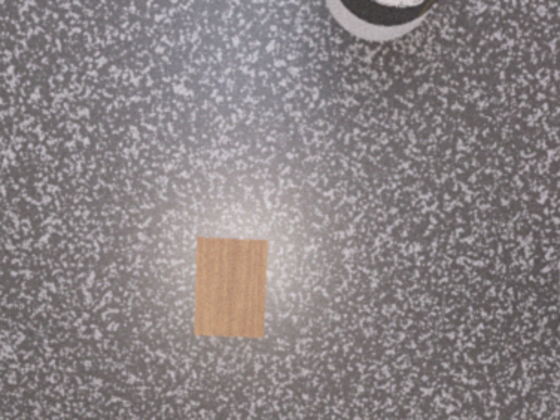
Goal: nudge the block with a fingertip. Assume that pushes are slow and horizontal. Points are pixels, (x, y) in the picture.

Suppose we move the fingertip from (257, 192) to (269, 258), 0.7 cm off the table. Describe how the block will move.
It slides, and turns clockwise by about 20° (seen from above).

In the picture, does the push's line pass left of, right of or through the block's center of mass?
Right of it

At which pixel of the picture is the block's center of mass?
(231, 286)
